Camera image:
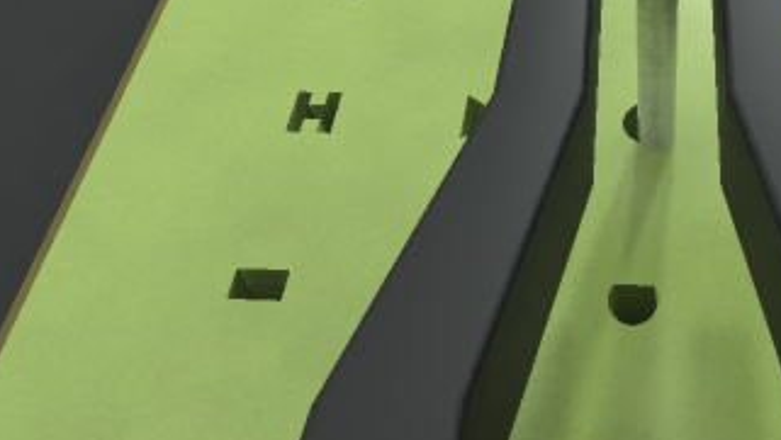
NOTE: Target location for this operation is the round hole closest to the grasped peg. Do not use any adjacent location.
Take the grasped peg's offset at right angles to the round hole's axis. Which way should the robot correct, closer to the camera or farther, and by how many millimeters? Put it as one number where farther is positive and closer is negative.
+2 mm
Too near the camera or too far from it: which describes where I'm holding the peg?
Too near the camera.
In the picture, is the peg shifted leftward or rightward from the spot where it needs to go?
It's shifted rightward.
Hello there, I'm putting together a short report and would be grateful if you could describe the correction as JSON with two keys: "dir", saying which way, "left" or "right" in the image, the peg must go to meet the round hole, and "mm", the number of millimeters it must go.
{"dir": "left", "mm": 2}
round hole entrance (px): (644, 122)
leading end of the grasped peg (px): (656, 133)
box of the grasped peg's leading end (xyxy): [638, 116, 675, 150]
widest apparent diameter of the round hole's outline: 44 px
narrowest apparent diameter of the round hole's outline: 39 px
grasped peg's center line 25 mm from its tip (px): (656, 30)
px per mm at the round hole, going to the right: 6.8
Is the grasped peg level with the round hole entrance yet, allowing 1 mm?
yes
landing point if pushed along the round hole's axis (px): (657, 134)
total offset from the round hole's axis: 0.3 cm
